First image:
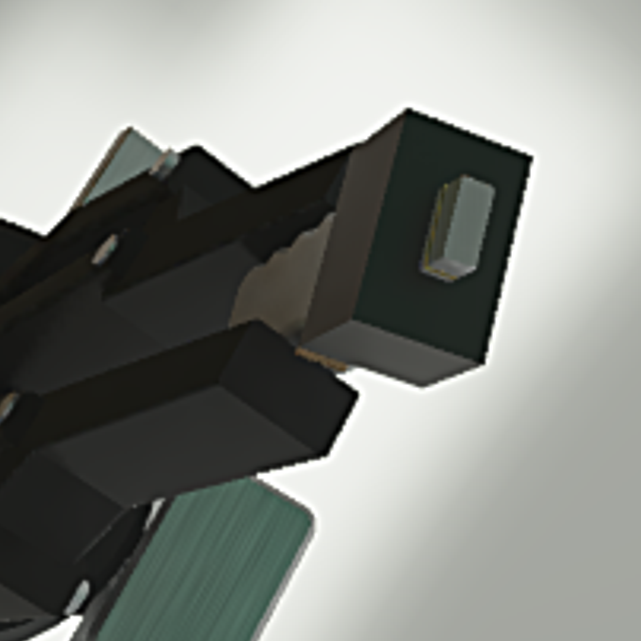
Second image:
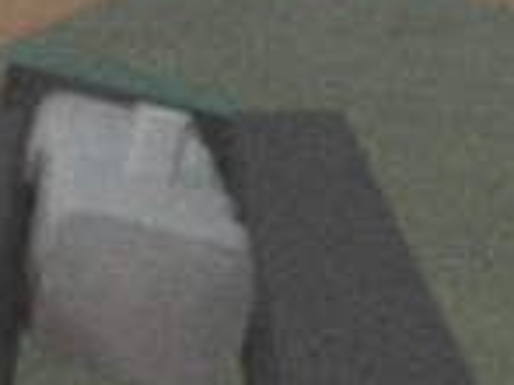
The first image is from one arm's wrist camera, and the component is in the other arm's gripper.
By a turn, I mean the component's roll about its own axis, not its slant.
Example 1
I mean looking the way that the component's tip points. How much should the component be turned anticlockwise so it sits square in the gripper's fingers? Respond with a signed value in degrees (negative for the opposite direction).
14.7

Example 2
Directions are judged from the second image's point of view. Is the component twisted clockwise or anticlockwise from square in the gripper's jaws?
Clockwise
